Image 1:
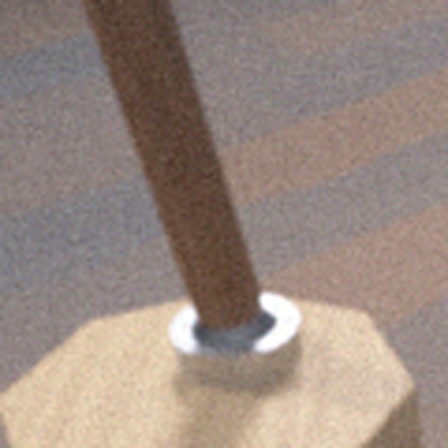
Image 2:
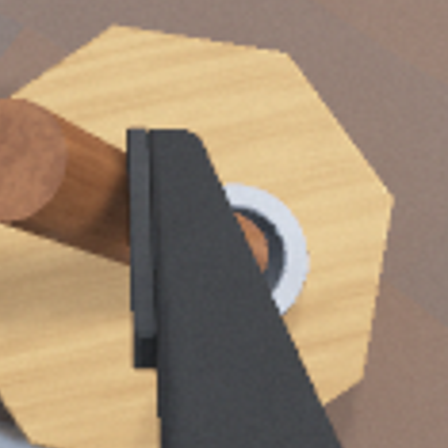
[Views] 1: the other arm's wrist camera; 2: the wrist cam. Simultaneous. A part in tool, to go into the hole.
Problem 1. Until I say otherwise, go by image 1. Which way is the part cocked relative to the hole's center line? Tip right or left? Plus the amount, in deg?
6° right
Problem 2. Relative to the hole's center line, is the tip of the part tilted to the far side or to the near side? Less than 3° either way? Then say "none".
far side
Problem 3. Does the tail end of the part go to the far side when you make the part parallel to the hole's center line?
yes
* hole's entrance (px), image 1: (234, 324)
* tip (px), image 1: (229, 307)
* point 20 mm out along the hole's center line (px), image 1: (210, 200)
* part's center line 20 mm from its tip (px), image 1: (191, 194)
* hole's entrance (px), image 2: (233, 257)
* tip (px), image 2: (226, 255)
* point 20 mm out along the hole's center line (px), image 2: (223, 244)
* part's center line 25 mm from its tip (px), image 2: (172, 231)
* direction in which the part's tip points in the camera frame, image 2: [0.32, 0.20, 0.92]
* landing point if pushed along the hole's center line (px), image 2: (228, 256)
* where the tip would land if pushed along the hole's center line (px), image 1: (233, 326)
